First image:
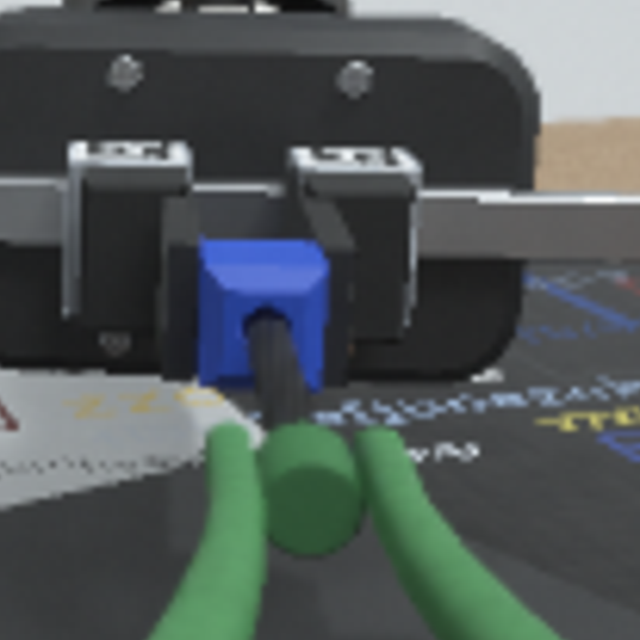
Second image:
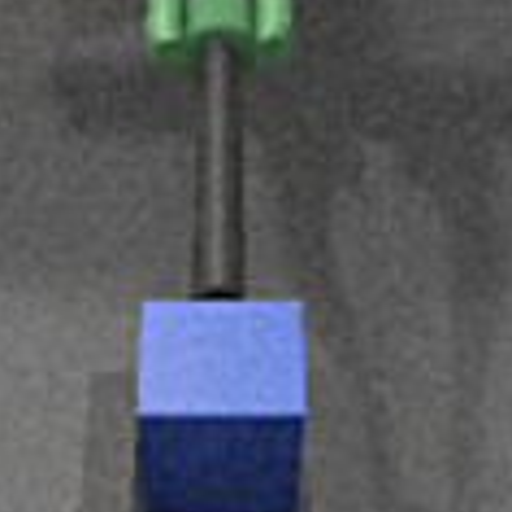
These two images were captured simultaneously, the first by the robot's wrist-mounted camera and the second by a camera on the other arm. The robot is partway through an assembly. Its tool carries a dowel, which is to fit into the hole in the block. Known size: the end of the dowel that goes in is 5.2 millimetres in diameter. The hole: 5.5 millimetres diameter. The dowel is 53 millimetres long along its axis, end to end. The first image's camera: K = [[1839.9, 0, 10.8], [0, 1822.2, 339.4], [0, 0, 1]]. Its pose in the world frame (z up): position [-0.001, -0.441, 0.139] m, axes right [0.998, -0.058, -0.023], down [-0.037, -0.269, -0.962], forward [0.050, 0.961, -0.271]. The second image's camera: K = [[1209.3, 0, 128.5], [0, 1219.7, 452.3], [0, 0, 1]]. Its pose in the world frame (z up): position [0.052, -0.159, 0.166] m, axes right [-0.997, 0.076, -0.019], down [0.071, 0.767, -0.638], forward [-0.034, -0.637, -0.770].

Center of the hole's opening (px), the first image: [266, 330]
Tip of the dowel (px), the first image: [268, 339]
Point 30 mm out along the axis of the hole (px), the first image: [286, 411]
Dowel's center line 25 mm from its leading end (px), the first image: [285, 407]
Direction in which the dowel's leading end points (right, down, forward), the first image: [0.07, -0.27, 0.96]
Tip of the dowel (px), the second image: [219, 307]
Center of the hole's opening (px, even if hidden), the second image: [218, 338]
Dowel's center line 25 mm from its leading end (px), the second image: [219, 150]
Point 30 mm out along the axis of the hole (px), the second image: [218, 147]
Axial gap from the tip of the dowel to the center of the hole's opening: 4 mm
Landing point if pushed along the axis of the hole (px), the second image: [218, 337]
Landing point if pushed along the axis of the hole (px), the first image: [265, 330]
